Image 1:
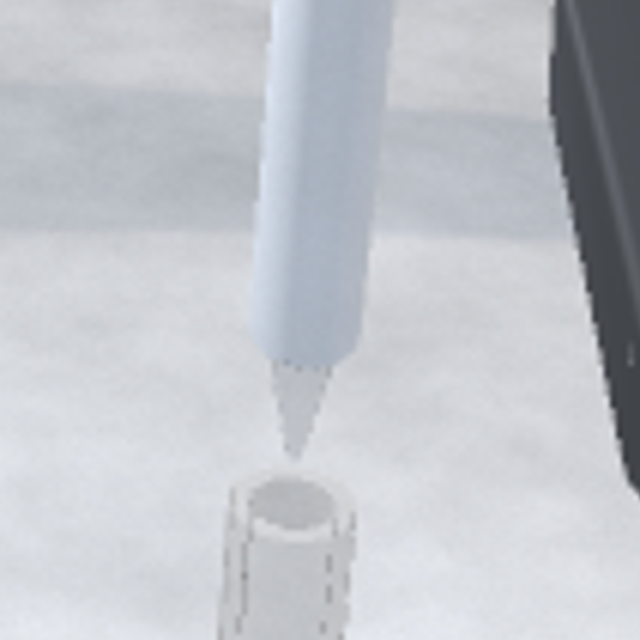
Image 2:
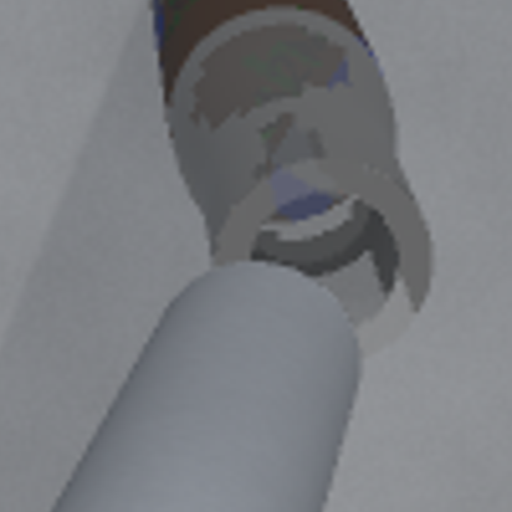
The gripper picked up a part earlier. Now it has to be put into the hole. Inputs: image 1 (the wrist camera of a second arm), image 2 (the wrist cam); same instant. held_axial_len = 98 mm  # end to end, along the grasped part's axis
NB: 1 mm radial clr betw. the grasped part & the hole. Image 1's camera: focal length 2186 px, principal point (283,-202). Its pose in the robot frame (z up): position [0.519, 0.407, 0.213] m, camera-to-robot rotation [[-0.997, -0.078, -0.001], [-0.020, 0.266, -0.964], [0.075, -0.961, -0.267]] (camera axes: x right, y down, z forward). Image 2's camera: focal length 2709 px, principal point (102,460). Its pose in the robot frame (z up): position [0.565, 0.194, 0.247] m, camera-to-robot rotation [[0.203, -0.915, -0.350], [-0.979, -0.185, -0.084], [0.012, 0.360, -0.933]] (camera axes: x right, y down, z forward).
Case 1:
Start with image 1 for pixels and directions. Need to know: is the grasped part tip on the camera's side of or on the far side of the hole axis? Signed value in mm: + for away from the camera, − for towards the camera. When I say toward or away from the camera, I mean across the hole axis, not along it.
-3.6

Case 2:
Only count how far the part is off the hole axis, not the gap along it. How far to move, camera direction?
3.6 mm away from the camera.

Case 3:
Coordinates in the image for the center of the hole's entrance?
(292,503)

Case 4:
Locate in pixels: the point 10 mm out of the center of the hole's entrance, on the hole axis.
(298,433)

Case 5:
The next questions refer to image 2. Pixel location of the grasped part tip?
(288,285)

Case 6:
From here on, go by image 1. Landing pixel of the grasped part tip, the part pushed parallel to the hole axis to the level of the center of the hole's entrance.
(287,519)

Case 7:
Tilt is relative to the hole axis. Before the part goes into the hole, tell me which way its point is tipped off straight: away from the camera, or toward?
Away

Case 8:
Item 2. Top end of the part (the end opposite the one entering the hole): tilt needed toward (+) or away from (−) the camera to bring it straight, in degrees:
-11°

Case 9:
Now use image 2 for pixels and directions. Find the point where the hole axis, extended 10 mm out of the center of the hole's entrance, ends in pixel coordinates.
(336,305)

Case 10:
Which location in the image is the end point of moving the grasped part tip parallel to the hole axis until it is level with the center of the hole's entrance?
(279,248)

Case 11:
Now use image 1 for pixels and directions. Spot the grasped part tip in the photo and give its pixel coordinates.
(293,454)

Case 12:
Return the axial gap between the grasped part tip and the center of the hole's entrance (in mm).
9.1

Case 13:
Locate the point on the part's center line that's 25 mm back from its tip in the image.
(308,293)

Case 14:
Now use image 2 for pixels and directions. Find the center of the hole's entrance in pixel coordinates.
(323,264)
